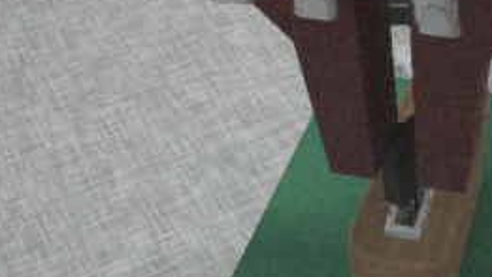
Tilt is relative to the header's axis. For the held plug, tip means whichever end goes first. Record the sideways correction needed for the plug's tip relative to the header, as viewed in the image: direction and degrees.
Left, 2.3°

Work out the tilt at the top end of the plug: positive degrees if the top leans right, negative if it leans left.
-2.3°

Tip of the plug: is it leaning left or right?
Right.

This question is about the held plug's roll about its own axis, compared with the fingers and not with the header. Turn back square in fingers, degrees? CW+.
-23.4°

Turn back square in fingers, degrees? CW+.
-23.4°

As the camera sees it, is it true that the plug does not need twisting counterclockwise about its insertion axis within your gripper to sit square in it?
No

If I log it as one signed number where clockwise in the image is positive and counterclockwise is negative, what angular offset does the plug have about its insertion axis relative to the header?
23.4°

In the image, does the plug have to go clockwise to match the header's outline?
No.

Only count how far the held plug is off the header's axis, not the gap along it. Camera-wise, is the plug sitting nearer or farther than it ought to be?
farther
